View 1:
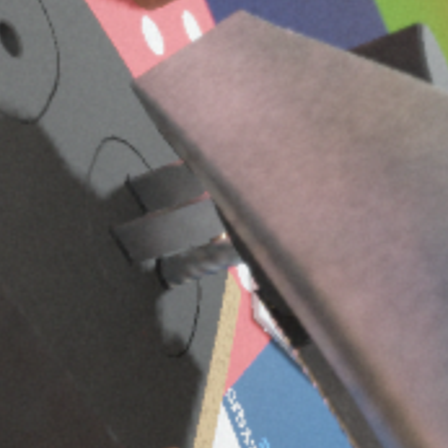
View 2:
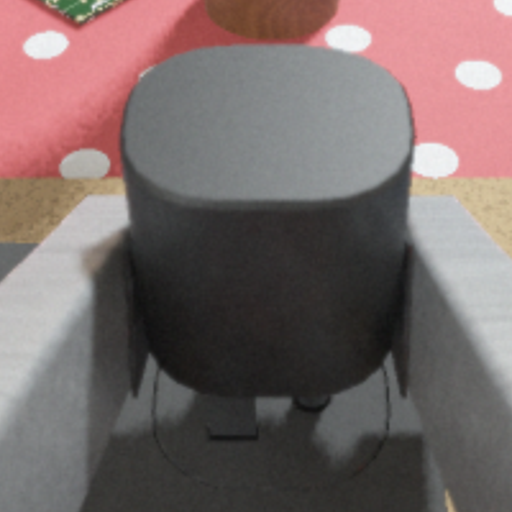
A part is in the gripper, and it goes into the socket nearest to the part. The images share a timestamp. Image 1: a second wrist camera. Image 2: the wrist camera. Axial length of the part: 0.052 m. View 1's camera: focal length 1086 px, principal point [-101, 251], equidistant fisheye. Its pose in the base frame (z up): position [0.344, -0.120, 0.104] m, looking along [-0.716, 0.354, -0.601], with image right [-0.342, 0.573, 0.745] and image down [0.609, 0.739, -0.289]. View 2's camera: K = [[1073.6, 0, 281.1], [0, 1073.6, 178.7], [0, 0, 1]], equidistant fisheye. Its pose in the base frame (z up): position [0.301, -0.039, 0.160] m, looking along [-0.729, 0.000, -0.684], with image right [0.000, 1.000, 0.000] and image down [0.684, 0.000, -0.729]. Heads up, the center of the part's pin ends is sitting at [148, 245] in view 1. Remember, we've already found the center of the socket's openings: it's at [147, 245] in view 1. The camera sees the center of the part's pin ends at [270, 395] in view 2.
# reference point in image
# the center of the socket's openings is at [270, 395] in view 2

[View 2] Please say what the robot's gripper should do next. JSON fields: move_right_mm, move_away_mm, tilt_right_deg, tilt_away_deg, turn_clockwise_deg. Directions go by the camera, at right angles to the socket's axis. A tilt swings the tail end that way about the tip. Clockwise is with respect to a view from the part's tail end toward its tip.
{"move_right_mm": 0.0, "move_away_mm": 0.0, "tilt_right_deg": 0, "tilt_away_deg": 0, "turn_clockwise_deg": 0}
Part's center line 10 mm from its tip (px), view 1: [204, 225]
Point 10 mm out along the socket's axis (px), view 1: [203, 226]
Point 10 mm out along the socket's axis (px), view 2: [270, 353]
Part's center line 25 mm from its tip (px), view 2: [269, 279]
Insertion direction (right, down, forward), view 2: [0.00, 0.73, 0.68]
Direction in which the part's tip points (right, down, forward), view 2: [0.00, 0.73, 0.68]
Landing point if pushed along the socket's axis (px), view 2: [270, 395]
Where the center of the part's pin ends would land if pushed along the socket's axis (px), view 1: [147, 245]
